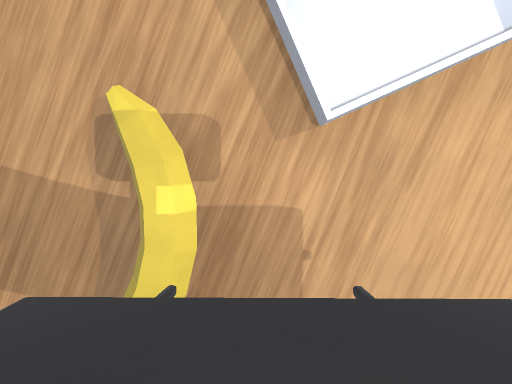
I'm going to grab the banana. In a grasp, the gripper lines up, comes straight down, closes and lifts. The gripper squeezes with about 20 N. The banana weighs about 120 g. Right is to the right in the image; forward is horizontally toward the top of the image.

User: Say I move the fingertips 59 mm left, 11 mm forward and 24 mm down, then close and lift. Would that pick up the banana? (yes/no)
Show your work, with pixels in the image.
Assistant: Open fingertips: (84, 252) and (233, 253)
Their height above the table: 34 mm
Way in: clear.
Between the pads: nothing. They close 3 mm short of it.
Answer: no

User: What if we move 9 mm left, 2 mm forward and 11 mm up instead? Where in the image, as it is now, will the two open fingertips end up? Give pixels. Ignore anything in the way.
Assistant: (148, 295) and (340, 296)

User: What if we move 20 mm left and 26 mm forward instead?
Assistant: (132, 236) and (310, 236)

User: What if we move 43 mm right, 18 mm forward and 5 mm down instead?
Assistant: (265, 250) and (440, 250)
